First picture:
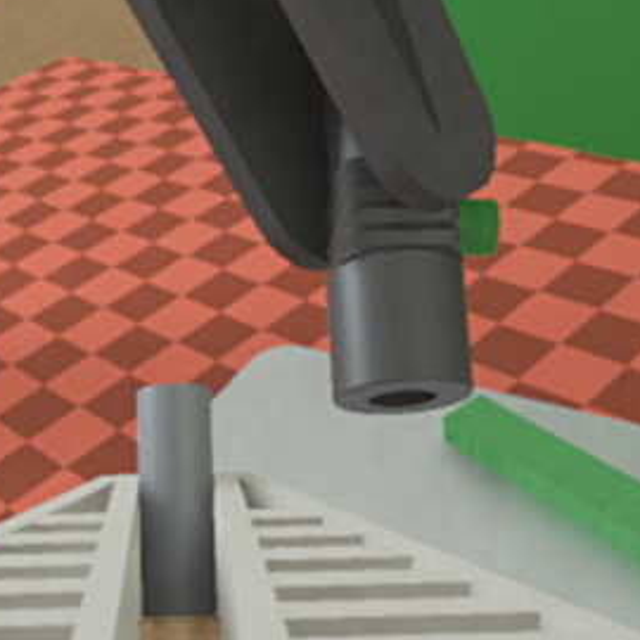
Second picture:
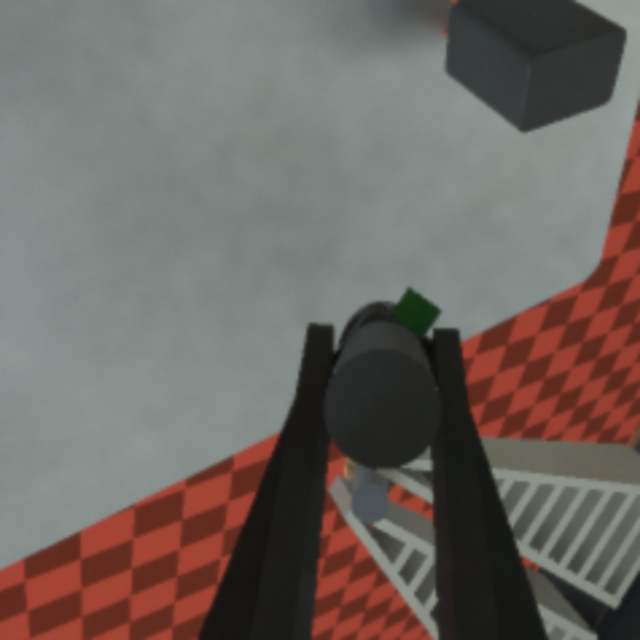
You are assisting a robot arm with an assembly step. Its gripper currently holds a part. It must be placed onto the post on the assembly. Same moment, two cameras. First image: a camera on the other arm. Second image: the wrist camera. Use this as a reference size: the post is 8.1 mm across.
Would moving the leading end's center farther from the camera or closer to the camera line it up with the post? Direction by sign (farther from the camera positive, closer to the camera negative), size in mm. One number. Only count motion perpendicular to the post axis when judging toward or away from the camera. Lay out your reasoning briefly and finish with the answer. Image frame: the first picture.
The first picture: leading end at (402, 399), post at (174, 393)
The second picture: leading end at (383, 343), post at (369, 503)
Let g be the gap along the axis, d the offset away from the first picture's camera, and s the offset to the right in the first picture
s ≈ 26.6 mm
In the first picture it looks -1.4 mm out along the axis: 0.97 g - 0.26 d + 0.03 s = -1.4
In the second picture it looks 0.9 mm across the axis (right is positive): -0.79 d + 0.62 s = 0.9
Solving: g = 3.0 mm, d = 19.7 mm
Answer: -19.7
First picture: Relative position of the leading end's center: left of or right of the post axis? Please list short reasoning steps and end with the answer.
Leading end at (402, 399), post at (174, 393)
Gap along the axis ≈ 2.9 mm
Pushed straight on, it lands at (404, 421)
Its miss has a component of 226.9 px right
Scale that way ≈ 8.52 px/mm
Offset = 226.9 / 8.52 = 26.6 mm
Answer: Right
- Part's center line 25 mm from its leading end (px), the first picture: (389, 215)
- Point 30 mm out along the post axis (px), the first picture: (168, 142)
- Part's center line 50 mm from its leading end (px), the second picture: (382, 387)
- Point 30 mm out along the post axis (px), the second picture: (366, 560)
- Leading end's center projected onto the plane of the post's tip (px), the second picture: (383, 341)
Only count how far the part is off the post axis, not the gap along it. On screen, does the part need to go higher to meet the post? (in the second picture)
No
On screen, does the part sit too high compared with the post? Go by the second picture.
Yes
